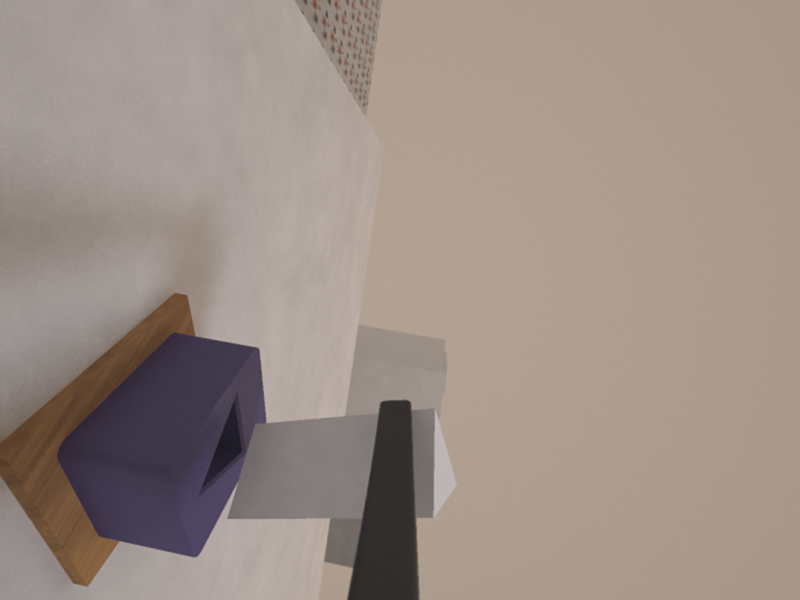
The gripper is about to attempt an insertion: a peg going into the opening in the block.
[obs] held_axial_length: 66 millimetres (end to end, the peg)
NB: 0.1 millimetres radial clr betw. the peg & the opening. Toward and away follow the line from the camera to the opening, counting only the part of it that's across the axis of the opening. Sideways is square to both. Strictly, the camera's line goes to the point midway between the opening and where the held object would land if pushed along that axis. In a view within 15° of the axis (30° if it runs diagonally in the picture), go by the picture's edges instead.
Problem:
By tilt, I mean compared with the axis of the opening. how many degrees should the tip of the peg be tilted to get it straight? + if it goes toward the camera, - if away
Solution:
+21°

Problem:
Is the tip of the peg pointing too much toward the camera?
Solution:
No

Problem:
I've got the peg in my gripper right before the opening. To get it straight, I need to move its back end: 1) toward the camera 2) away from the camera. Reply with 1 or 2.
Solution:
2

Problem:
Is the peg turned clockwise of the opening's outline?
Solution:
Yes.

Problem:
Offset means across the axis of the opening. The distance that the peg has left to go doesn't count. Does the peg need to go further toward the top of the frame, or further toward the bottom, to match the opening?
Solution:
Further toward the top

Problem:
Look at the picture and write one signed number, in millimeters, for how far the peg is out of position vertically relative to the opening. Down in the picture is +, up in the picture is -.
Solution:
+7.5 mm

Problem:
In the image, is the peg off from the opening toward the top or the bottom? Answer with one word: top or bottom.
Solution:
bottom

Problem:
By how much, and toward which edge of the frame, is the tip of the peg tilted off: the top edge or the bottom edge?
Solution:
11° toward the bottom edge

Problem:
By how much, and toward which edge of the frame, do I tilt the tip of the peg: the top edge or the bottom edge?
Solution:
11° toward the top edge

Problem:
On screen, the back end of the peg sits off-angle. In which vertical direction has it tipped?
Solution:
Up
